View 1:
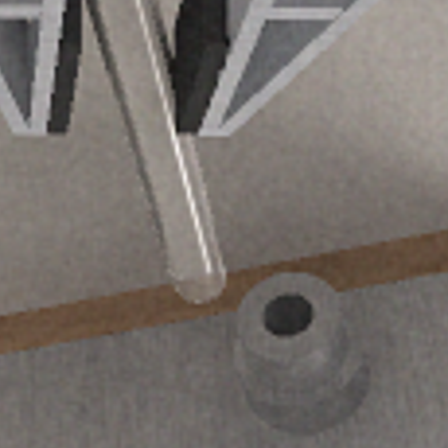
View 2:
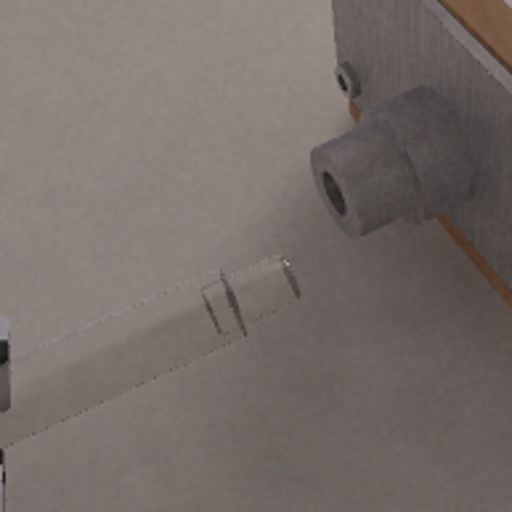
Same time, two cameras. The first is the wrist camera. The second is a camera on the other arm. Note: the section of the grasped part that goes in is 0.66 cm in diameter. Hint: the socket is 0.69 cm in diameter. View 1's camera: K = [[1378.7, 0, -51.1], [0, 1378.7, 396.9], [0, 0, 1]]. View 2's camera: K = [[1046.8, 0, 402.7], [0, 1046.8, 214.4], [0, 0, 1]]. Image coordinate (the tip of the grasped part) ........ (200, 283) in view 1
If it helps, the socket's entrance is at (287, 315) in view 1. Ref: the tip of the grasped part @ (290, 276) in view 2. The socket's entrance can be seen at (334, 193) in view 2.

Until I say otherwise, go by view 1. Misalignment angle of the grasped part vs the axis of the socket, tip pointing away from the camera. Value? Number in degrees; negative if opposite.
-1
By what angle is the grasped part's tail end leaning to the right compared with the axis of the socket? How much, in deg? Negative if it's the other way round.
3
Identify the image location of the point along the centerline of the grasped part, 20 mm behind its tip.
(173, 186)
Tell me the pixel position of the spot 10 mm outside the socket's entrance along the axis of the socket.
(276, 274)
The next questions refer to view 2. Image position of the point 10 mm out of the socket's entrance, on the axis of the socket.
(269, 223)
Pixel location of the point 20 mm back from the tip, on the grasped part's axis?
(143, 343)
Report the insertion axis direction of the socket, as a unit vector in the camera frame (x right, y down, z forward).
[0.85, -0.41, 0.32]
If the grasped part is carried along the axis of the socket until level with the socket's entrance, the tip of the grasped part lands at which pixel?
(369, 238)
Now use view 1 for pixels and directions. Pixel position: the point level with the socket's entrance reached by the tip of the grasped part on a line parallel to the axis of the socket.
(217, 330)
